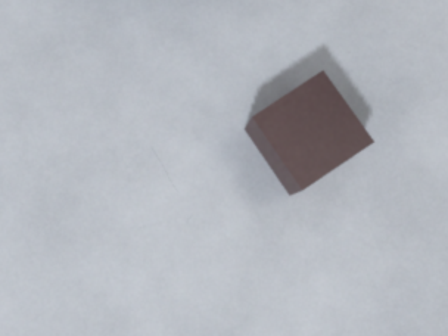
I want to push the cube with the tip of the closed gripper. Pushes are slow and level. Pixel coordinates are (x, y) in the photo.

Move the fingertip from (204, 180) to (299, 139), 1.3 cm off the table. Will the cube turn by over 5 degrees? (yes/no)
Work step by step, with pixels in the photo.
In the photo, it goes mostly right.
The center of mass is at (305, 135).
The push's line passes through the center of mass.
Pushing right, through the center of mass, slides it with almost no turn.
Answer: no
